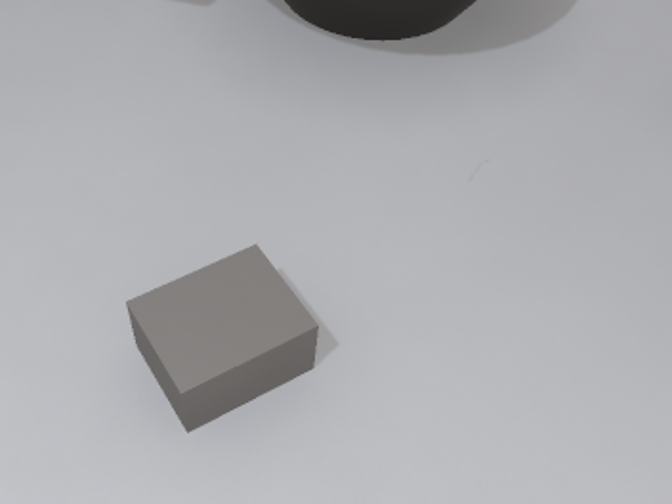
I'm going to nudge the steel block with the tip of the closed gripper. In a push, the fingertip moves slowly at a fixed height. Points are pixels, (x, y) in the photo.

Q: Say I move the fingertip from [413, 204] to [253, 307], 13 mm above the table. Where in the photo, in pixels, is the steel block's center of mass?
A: [222, 336]

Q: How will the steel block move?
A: It slides along with almost no turn.
